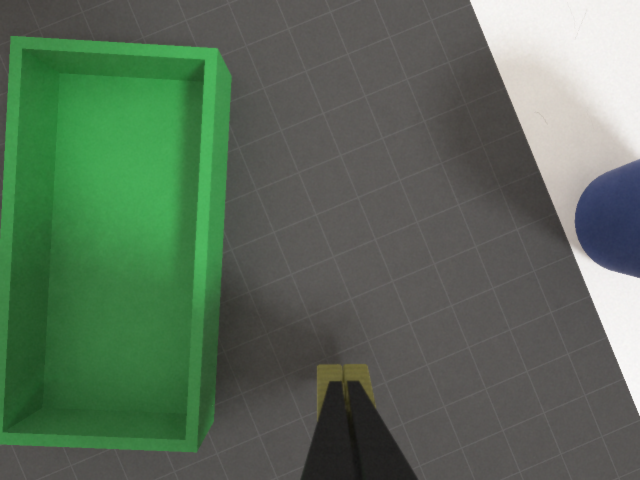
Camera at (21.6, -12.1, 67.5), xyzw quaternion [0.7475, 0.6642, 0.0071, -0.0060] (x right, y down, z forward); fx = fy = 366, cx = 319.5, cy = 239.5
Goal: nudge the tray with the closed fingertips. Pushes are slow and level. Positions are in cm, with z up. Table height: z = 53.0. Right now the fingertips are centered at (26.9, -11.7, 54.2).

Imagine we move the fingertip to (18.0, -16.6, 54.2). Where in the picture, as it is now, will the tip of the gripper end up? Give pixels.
(177, 154)

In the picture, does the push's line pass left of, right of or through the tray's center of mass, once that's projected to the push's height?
Right of it

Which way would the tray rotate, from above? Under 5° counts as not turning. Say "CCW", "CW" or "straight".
CCW
